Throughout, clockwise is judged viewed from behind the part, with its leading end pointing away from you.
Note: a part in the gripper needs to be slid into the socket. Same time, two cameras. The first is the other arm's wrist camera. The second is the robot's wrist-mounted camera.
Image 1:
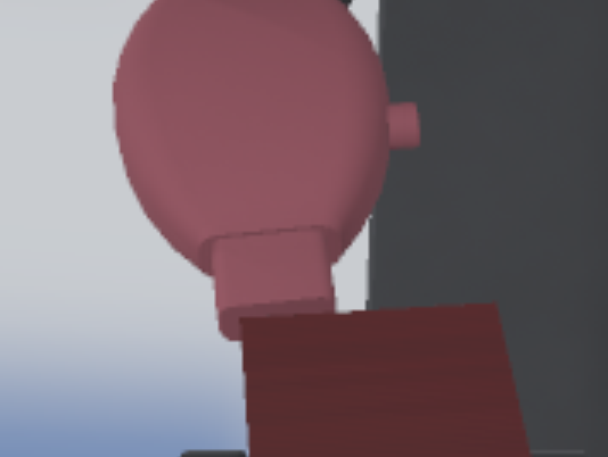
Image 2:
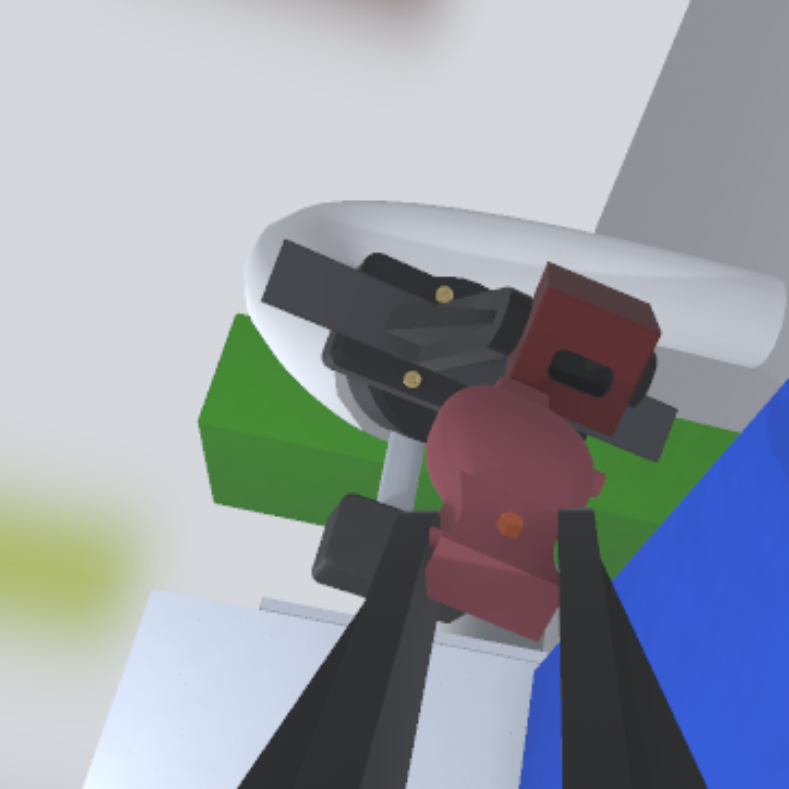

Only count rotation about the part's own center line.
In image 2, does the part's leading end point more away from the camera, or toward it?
Away

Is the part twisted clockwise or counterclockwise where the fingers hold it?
Clockwise

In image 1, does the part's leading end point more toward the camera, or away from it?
Toward
